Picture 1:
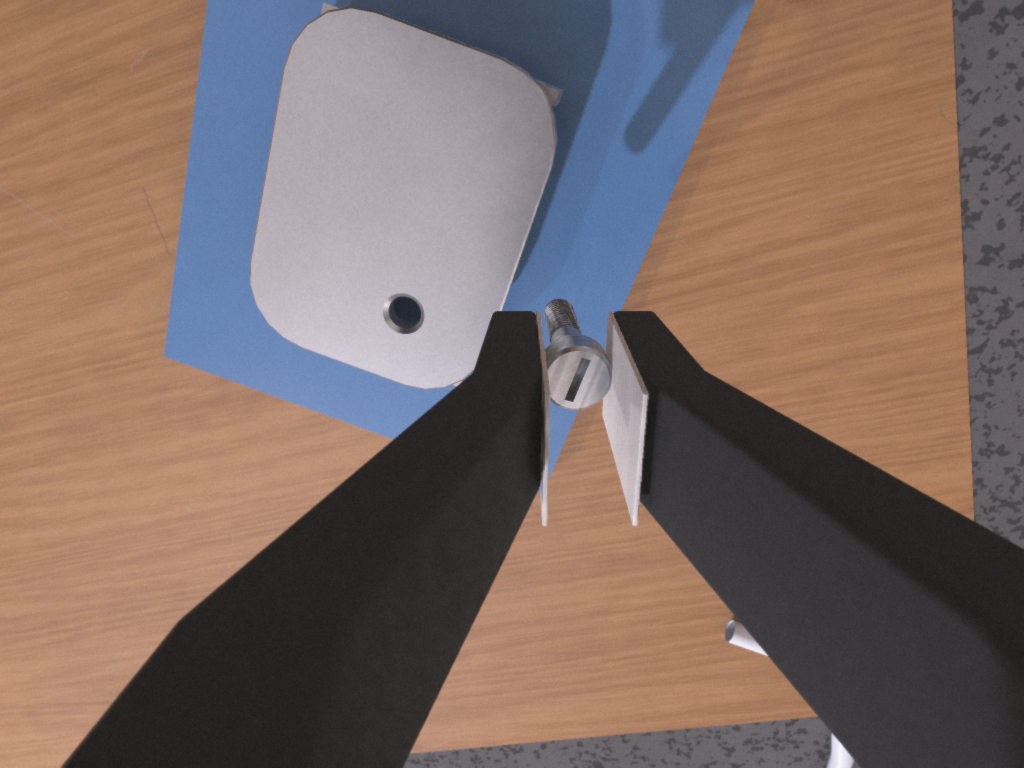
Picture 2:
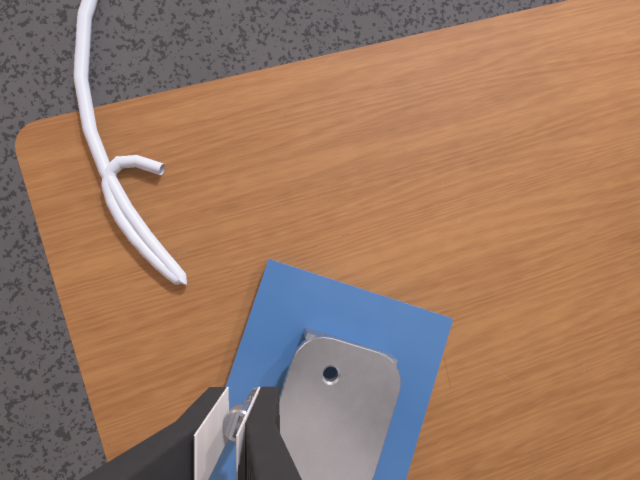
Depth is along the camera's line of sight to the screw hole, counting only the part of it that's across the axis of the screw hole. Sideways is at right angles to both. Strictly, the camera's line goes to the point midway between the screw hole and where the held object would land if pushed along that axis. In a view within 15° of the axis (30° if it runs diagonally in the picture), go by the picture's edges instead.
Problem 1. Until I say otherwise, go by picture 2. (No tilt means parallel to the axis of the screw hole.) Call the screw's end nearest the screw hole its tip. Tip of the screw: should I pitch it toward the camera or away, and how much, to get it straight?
Toward, 3°
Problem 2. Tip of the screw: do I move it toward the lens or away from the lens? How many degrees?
Toward the lens, 3°
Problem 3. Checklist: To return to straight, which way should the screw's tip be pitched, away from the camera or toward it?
The tip should be pitched 3° toward the camera.
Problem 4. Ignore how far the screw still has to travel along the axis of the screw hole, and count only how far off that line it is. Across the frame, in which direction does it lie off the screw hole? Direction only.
left
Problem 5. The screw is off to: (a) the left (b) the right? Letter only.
a
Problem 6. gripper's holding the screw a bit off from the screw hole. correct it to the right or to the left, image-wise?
to the right
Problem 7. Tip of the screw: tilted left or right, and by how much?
Right by 9°
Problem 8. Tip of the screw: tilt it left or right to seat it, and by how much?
Left by 9°
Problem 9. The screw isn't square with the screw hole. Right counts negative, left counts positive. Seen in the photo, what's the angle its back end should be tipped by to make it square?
-9°
